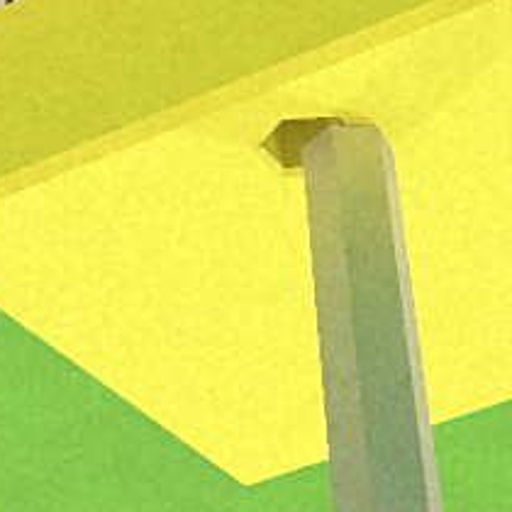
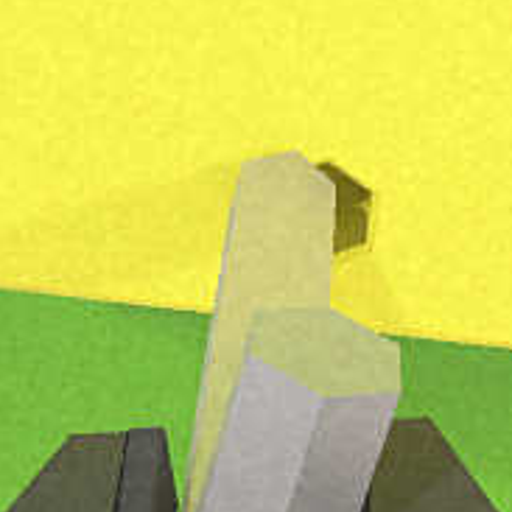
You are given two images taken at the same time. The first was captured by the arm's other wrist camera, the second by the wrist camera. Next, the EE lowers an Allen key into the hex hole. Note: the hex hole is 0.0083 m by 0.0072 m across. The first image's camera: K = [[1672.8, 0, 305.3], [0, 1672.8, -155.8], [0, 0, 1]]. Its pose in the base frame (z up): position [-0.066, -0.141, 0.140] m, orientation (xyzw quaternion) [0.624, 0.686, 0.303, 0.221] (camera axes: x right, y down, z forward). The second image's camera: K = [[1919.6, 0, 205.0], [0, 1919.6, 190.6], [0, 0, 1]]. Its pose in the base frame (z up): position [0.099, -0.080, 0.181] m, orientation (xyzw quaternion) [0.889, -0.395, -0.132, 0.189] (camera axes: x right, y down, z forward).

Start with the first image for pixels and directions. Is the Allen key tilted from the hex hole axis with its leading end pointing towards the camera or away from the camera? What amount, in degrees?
0 deg

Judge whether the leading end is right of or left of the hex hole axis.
Right

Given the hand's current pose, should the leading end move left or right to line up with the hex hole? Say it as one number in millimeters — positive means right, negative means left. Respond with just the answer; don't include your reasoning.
-3.3

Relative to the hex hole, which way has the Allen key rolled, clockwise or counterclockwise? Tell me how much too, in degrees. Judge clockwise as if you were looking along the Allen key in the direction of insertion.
9 deg clockwise

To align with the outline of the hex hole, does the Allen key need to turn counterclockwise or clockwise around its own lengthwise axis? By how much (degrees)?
9 deg counterclockwise

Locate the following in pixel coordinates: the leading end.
(347,145)

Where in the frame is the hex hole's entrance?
(308,147)

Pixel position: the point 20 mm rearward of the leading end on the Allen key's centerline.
(371,360)

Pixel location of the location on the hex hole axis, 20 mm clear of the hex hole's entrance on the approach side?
(328,362)

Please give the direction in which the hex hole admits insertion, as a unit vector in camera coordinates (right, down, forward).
[-0.07, -0.69, 0.72]

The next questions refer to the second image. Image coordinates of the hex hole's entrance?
(320,215)

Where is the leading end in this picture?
(282,194)

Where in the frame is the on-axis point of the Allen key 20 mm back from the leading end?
(267,333)

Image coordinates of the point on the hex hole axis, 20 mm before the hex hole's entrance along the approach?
(311,357)

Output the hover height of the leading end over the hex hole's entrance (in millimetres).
0.1

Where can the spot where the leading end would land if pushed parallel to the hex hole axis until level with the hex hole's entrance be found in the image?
(283,193)

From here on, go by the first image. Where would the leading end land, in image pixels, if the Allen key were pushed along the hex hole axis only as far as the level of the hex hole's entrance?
(347,144)
